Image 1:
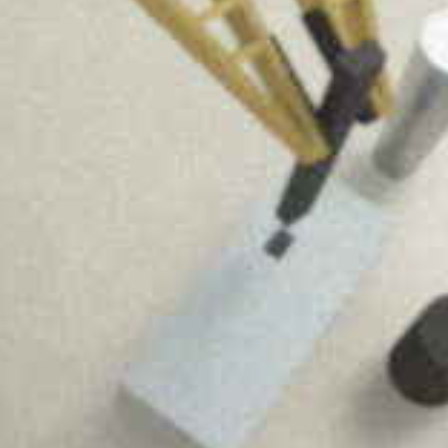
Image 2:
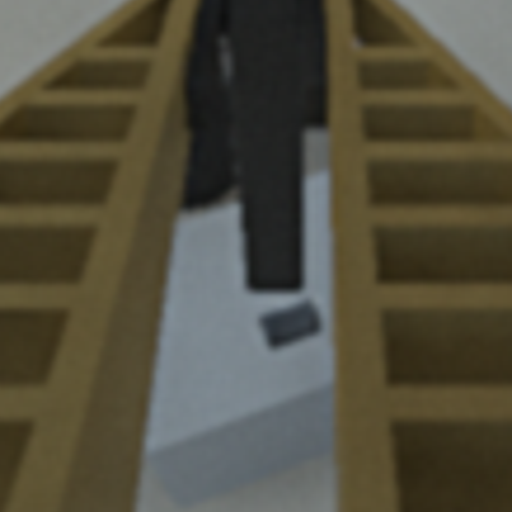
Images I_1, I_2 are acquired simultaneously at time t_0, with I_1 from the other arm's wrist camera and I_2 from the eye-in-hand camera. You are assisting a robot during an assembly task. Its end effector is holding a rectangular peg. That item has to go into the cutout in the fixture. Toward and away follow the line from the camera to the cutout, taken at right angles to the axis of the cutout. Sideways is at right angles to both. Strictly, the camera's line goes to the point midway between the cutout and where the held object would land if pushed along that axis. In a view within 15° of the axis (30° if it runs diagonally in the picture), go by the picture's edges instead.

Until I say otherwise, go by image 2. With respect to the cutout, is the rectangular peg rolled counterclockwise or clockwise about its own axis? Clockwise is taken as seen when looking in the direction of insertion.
clockwise

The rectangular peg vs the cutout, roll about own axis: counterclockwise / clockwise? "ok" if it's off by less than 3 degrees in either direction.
clockwise

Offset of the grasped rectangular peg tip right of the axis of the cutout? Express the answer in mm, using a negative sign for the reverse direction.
-1

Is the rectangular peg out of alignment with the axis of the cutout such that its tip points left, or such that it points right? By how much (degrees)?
6 degrees left
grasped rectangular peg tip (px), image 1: (292, 212)
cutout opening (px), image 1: (279, 243)
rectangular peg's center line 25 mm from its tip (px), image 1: (309, 175)
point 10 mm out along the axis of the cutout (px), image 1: (286, 227)
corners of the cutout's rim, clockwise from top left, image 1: (278, 225), (297, 238), (279, 261), (261, 249)
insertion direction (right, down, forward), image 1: [-0.02, 0.47, 0.88]
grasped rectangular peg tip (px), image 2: (275, 276)
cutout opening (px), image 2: (292, 323)
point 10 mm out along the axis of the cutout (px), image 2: (284, 294)
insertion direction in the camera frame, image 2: [0.09, 0.60, 0.79]
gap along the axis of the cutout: 17 mm
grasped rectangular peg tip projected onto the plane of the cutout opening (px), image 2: (288, 326)
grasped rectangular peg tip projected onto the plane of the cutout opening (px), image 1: (279, 241)
